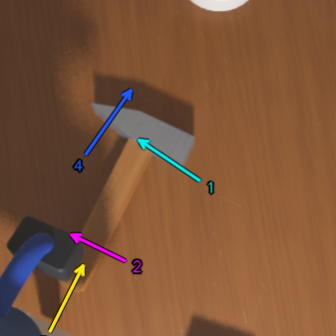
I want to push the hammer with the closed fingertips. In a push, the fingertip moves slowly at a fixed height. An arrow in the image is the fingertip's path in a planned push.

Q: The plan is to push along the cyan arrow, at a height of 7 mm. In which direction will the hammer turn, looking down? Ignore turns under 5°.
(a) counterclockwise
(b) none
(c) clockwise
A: b
